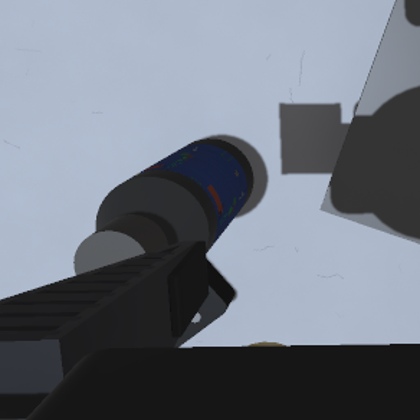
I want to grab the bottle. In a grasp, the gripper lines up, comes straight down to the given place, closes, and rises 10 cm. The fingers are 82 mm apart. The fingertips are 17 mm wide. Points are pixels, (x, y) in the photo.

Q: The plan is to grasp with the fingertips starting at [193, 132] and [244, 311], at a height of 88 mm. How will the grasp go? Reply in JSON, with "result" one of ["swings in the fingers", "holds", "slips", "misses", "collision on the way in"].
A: {"result": "misses"}
